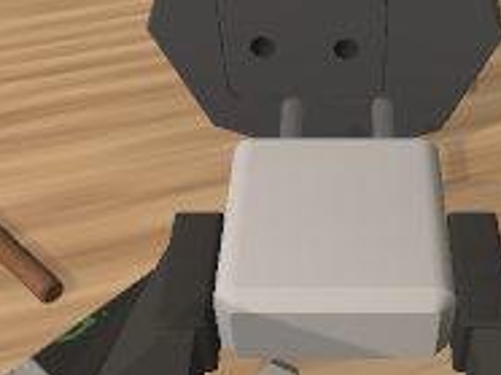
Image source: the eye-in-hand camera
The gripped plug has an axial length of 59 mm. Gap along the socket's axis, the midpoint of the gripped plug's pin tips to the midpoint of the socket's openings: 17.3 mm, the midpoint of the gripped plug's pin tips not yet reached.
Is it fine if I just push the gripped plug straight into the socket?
No. Shift the gripped plug 8.2 mm to the left and 0.9 mm toward the viewer. Then guide it straight in.
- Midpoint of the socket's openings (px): (304, 48)
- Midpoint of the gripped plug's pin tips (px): (337, 104)
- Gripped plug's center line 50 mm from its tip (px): (335, 291)
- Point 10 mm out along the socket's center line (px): (301, 75)
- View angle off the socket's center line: 36°
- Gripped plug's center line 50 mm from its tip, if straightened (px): (325, 293)
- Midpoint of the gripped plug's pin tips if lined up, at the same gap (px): (299, 97)
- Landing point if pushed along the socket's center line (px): (340, 55)
